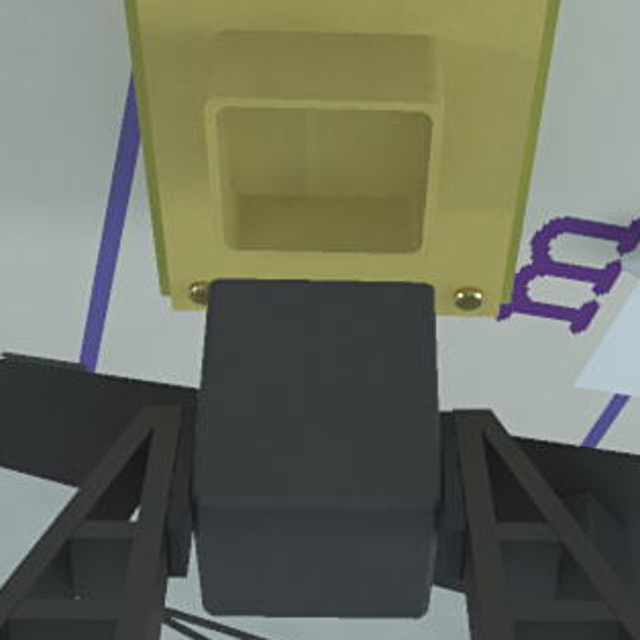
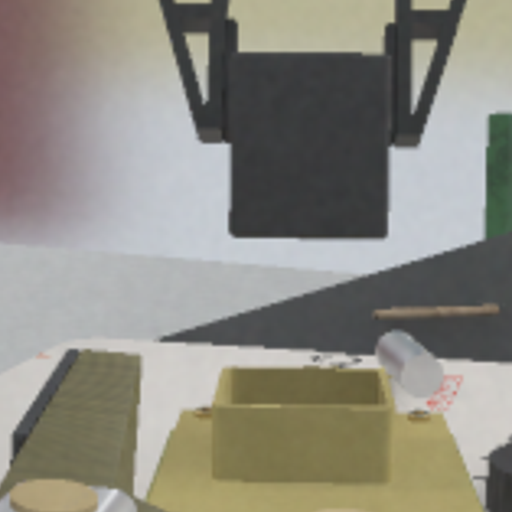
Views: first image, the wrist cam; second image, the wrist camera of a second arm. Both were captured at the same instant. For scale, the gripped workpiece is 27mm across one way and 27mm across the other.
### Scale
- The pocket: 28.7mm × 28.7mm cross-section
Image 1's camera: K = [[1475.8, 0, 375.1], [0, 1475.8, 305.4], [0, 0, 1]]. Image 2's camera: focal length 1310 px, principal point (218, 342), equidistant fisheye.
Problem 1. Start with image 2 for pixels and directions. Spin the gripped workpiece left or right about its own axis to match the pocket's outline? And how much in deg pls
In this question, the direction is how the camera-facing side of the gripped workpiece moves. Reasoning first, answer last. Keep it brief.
Across its leading end, its midline runs from (237, 229) to (379, 231)
Matched to the pocket, that would run from (237, 229) to (379, 231)
So it's rolled about 0°
=> 0°

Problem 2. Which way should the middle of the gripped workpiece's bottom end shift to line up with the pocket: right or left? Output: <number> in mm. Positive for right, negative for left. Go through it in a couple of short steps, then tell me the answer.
Leading end at (308, 230), pocket at (304, 386)
Gap along the axis ≈ 28.3 mm
Pushed straight in, it lands at (305, 385)
Its miss has a component of 1.8 px right
Scale that way ≈ 5.5 px/mm
Offset = 1.8 / 5.5 = 0.3 mm
=> -0.3

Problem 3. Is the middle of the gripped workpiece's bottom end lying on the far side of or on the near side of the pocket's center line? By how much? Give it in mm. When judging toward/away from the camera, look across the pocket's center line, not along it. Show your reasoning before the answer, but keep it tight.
Image 2: leading end at (308, 230), pocket at (304, 386)
Image 1: leading end at (321, 344), pocket at (323, 184)
Let g be the gap along the axis, d the offset away from image 2's camera, and s the offset to the right in image 2
s ≈ 0.3 mm
In image 2 it looks 27.7 mm out along the axis: 0.97 g + 0.23 d = 27.7
In image 1 it looks 20.1 mm out along the axis: 0.72 g - 0.69 d - 0.01 s = 20.1
Solving: g = 28.4 mm, d = 0.5 mm
=> Far side, 0.5 mm
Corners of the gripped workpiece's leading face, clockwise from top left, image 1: (216, 277), (427, 282), (416, 403), (225, 400)
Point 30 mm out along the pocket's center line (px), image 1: (318, 357)
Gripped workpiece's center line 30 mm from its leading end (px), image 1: (316, 554)
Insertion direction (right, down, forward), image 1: [0.00, -0.78, 0.63]
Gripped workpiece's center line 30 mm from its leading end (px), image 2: (310, 61)
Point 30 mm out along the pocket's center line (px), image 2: (306, 221)
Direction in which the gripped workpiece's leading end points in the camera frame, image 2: [0.00, 0.98, 0.20]
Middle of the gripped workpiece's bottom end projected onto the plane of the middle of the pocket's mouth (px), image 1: (326, 181)
